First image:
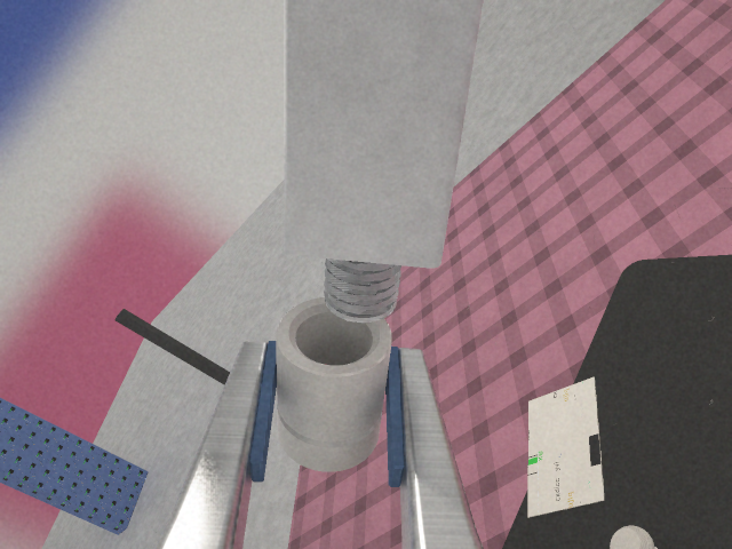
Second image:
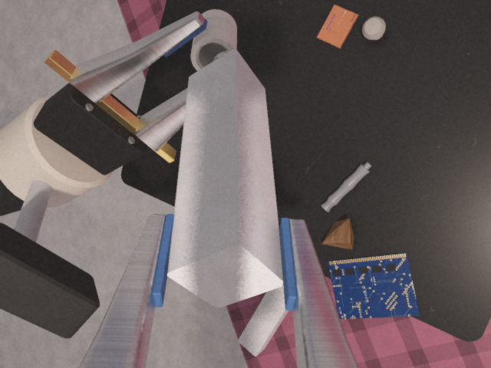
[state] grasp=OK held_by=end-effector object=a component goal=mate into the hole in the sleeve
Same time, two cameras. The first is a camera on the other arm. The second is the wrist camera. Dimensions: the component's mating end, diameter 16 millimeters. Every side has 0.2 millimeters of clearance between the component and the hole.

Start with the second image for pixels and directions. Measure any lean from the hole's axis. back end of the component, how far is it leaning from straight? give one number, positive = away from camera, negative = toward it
-2°
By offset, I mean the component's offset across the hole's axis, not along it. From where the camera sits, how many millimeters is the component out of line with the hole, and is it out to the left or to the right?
7.6 mm, to the right
